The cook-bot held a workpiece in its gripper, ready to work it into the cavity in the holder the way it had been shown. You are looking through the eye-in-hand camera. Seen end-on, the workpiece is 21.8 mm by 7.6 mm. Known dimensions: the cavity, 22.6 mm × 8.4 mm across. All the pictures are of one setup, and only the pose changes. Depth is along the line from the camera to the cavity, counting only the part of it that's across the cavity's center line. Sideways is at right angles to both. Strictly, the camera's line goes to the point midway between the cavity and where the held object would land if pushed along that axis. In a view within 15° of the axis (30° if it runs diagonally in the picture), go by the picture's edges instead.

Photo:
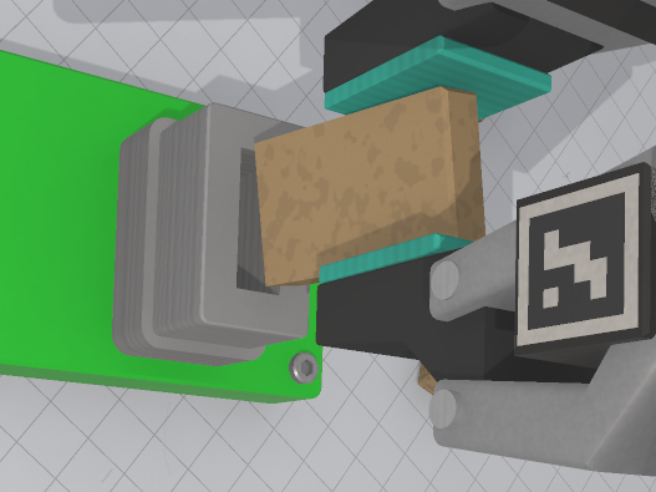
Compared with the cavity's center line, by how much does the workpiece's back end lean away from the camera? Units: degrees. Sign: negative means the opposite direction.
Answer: 8
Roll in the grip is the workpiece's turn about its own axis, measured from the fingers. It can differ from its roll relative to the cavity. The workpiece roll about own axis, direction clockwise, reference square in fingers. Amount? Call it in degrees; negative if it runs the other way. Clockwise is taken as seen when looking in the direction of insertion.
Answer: -10
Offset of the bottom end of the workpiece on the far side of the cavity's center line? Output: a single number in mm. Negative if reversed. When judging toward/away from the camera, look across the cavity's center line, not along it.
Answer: 0.0
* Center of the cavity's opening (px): (260, 222)
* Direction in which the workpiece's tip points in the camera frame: [-0.66, 0.01, 0.75]

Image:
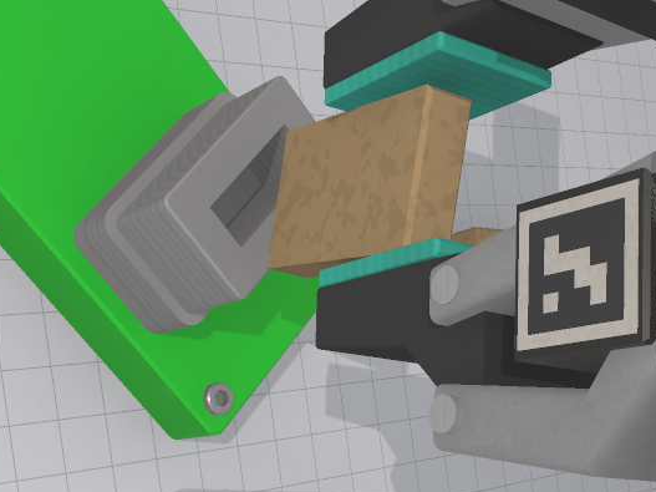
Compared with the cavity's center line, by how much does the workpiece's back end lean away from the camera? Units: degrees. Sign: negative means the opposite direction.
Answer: -10
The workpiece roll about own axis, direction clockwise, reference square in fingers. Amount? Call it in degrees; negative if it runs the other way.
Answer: 4
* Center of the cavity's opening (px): (263, 184)
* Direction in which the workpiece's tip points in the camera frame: [-0.46, -0.08, 0.88]
